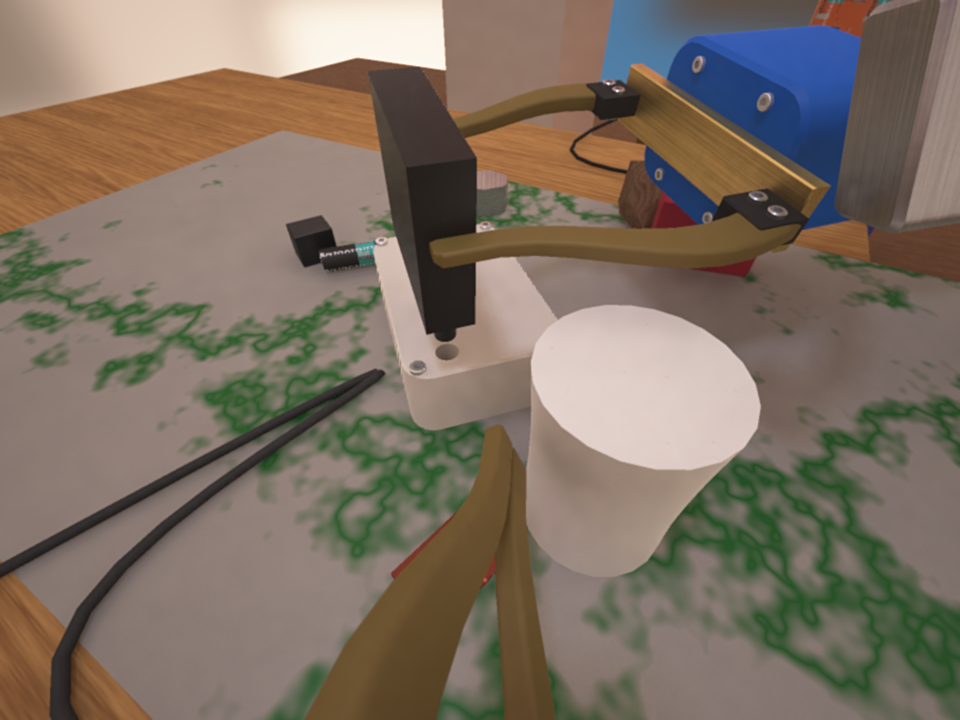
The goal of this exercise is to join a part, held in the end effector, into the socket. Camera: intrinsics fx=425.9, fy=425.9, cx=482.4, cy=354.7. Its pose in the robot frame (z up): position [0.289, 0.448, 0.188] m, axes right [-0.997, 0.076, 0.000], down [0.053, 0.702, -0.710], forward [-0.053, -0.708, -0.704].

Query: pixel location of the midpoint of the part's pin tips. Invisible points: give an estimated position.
(432, 298)
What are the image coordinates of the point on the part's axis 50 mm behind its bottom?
(421, 183)
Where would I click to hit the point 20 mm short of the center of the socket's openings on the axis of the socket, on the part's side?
(431, 280)
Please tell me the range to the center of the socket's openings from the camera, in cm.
18.4 cm
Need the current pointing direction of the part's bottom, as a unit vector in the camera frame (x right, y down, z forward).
[-0.02, 0.63, 0.78]
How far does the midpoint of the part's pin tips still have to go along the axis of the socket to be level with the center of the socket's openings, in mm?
11.6 mm
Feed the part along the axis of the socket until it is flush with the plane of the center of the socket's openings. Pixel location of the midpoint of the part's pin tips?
(435, 320)
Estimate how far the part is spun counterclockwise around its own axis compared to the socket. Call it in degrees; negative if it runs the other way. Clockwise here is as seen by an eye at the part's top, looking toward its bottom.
0
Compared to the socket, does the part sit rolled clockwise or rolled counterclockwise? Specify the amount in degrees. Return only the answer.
0 degrees
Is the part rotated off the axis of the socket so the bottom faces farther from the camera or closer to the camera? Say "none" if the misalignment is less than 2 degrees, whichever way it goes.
Farther
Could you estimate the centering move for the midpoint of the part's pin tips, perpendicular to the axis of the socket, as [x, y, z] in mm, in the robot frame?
[-0.1, -0.3, 0.0]
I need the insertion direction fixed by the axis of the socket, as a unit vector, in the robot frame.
[0.00, 0.00, -1.00]
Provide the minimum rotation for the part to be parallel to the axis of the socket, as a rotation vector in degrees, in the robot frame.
[6, 1, 0]
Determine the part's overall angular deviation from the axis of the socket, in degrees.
6 degrees
